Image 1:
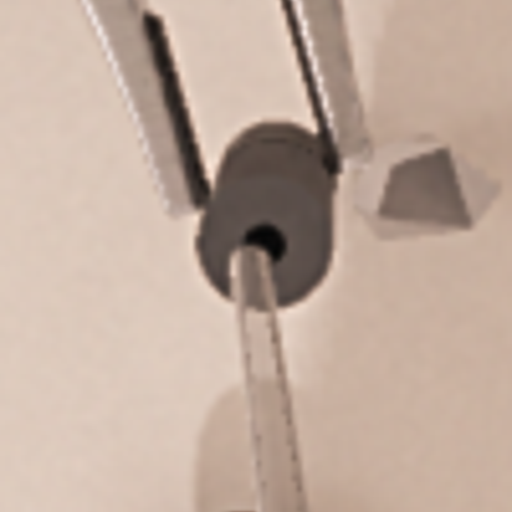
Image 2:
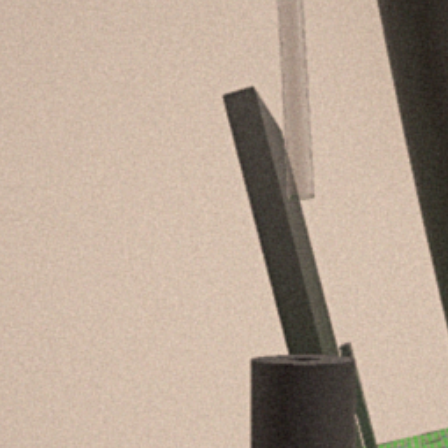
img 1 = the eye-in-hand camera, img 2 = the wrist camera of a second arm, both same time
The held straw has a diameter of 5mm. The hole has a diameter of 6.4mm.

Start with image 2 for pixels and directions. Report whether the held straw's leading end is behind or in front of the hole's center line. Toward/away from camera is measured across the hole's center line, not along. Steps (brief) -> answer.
Image 2: tip at (301,197), hole at (303,359)
Image 1: tip at (249,264), hole at (264,244)
Let g be the gap along the axis, d the offset away from image 2's camera, and s the offset to the right in image 2
s ≈ -0.5 mm
In image 2 it looks 29.8 mm out along the axis: 1.0 g + 0.09 d = 29.8
In image 1 it looks 2.9 mm out along the axis: 0.22 g + 0.87 d + 0.45 s = 2.9
Solving: g = 30.2 mm, d = -4.0 mm
Answer: in front
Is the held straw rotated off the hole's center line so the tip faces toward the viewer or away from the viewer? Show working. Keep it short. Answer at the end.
If it were straight, the held straw would be seen about 97° from end-on
It's seen about 103° from end-on
Its back end leans 103 - 97 = 6° away from the viewer, so its tip points toward the viewer
Answer: toward
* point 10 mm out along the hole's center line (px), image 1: (261,260)
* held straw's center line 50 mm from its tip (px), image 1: (268,404)
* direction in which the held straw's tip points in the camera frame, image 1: [-0.07, -0.29, 0.95]
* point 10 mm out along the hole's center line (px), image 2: (303,306)
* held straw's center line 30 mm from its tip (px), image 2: (292,39)
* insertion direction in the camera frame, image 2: [0.00, 1.00, 0.02]
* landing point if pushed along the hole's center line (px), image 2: (300,361)
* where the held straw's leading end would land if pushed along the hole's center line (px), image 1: (259,216)
